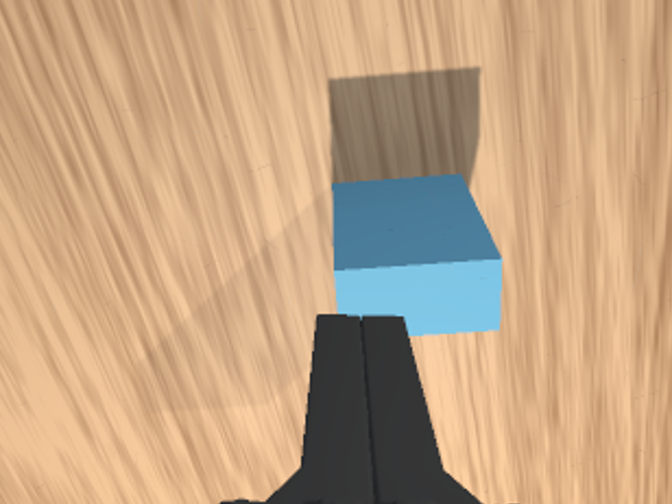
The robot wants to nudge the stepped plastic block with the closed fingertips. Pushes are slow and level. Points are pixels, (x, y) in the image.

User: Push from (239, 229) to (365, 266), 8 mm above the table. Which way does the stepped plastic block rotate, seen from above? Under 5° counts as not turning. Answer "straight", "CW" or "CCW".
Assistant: CCW
